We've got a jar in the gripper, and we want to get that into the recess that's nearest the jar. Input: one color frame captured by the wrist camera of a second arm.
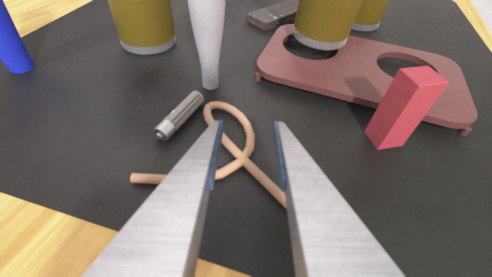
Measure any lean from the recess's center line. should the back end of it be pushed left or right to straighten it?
left

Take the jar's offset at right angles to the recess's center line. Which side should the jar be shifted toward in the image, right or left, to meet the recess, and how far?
Left, 6 mm

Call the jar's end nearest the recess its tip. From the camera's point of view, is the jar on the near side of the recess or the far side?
The far side.

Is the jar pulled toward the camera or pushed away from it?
pushed

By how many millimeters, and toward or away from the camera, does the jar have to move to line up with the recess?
8 mm toward the camera.
